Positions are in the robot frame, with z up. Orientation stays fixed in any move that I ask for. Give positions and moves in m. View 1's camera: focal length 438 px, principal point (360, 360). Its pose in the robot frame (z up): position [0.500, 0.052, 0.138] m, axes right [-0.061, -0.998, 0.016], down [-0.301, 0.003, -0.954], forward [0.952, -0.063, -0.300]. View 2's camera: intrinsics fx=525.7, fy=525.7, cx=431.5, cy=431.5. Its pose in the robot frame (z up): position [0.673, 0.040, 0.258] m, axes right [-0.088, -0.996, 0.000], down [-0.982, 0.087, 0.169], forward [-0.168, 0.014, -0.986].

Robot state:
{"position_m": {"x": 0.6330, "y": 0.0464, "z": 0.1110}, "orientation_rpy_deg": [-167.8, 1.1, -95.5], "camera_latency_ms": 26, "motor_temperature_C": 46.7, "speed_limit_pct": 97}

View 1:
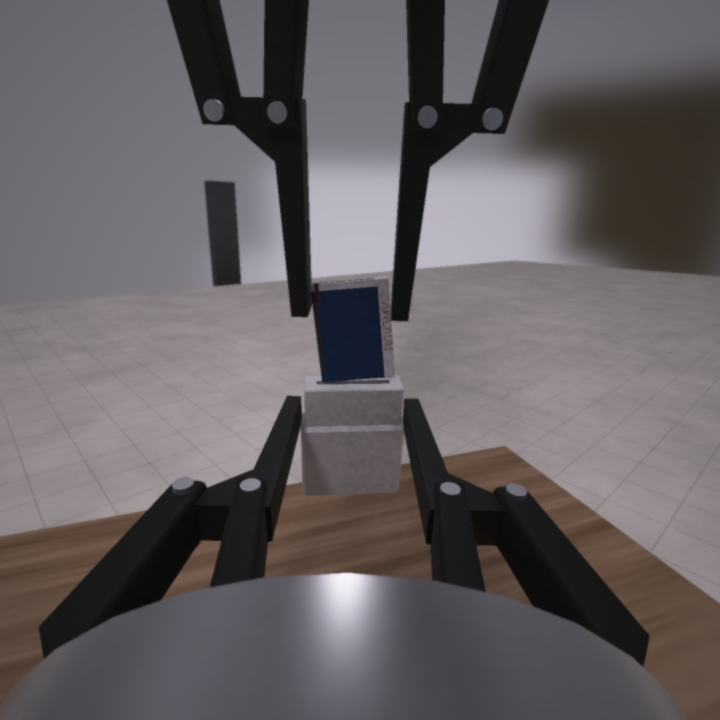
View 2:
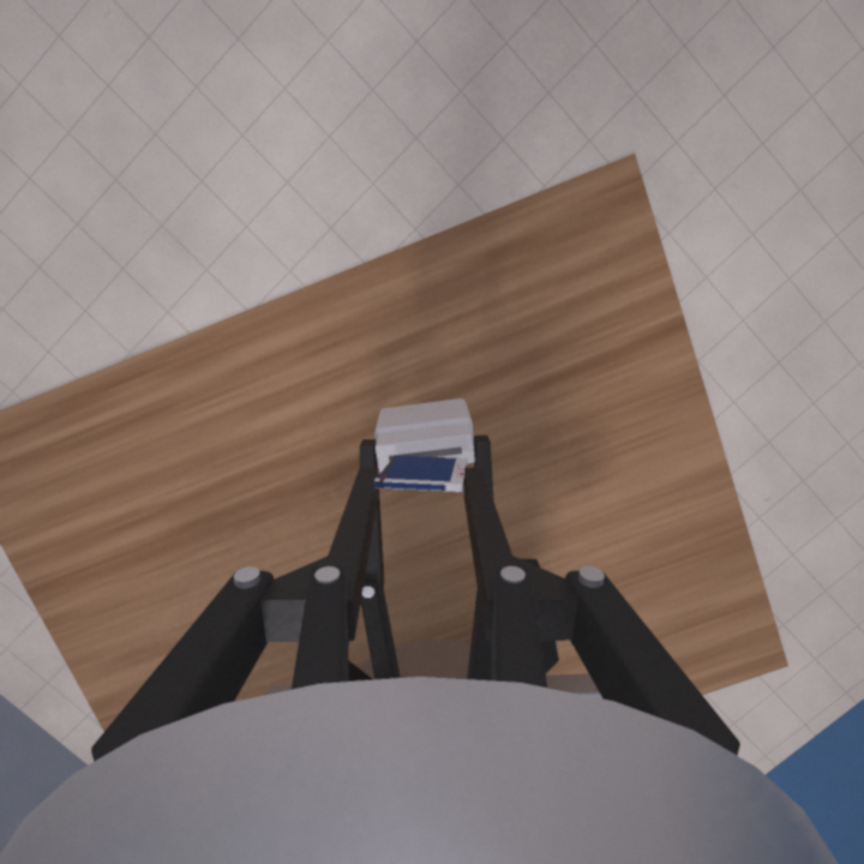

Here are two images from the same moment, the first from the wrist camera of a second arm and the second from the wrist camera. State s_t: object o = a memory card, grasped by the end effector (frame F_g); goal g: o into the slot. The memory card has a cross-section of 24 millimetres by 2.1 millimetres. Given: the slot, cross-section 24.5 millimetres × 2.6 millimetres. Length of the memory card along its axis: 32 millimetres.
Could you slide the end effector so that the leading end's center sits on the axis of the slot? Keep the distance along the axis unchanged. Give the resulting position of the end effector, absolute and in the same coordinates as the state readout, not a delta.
{"x": 0.6342, "y": 0.0480, "z": 0.1112}
